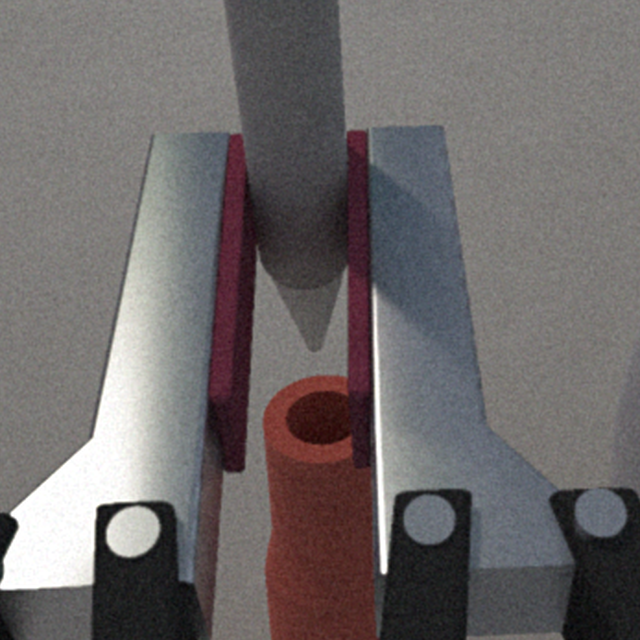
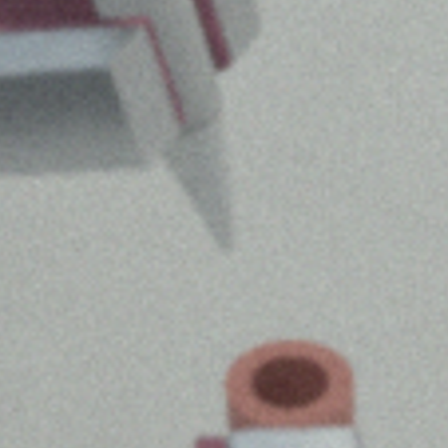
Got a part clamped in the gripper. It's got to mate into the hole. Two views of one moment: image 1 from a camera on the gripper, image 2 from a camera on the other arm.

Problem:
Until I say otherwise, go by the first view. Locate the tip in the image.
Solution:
[315, 345]
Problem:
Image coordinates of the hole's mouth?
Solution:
[323, 417]
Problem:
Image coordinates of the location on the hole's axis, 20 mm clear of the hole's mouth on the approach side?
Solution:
[317, 311]
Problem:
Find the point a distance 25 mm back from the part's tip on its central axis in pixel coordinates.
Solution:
[303, 229]
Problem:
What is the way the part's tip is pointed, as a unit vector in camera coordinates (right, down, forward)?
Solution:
[-0.01, 0.71, 0.71]
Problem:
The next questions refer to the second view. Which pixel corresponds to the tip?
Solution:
[229, 247]
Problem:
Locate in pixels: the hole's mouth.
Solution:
[289, 381]
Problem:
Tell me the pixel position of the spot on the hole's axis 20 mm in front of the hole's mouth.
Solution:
[284, 266]
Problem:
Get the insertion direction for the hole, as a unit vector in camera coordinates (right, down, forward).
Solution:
[0.05, 0.76, 0.64]
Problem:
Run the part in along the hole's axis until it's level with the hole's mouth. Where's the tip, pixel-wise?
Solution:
[236, 367]
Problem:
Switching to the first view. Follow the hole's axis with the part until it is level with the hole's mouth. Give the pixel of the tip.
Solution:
[321, 458]
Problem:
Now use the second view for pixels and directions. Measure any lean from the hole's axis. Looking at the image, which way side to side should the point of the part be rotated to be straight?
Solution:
Left
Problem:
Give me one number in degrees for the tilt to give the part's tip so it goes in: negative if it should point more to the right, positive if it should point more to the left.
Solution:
+14°
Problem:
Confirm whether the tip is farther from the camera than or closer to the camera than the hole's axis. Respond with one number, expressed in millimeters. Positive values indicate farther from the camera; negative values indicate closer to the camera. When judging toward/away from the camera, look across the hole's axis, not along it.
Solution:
3.6
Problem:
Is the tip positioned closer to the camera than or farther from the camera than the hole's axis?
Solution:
Farther
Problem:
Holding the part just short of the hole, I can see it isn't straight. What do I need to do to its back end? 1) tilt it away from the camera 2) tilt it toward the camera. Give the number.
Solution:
2
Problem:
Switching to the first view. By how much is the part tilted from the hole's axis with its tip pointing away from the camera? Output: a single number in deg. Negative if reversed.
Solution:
16
